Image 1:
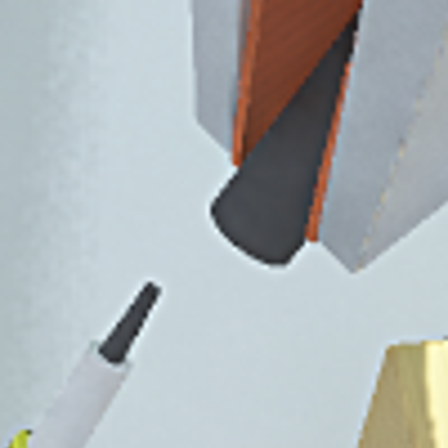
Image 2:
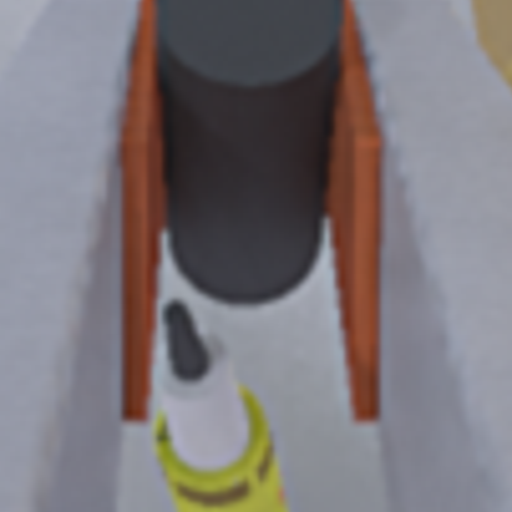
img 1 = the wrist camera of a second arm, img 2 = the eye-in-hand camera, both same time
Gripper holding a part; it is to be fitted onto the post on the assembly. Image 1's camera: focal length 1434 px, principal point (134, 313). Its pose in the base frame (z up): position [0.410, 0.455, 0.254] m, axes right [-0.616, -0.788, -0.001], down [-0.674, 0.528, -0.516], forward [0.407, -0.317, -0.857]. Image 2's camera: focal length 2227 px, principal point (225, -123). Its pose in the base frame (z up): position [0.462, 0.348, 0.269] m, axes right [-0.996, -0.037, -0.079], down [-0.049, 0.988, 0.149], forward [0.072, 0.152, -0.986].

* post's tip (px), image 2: (175, 312)
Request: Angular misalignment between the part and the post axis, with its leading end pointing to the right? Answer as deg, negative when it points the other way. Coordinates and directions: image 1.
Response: -5
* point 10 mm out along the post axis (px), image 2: (158, 254)
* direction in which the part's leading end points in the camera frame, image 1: [-0.54, 0.71, 0.45]
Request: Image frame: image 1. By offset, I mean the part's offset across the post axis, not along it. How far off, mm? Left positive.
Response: -6 mm
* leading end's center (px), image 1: (248, 235)
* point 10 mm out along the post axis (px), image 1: (198, 215)
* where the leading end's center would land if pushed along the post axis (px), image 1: (193, 320)
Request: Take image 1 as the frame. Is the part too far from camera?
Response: No
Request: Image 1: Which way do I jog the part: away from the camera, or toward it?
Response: away
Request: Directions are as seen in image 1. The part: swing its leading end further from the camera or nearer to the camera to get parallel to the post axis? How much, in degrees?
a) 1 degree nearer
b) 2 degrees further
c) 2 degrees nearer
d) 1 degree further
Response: c
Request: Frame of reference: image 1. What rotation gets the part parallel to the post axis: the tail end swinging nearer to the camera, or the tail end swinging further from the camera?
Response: further
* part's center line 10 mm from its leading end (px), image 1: (304, 163)
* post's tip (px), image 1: (153, 287)
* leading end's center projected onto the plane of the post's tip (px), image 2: (259, 302)
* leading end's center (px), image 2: (245, 234)
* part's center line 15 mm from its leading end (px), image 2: (246, 132)
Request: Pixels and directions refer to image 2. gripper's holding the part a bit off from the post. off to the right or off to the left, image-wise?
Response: to the right
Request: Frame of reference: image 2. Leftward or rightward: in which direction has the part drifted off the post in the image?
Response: Rightward
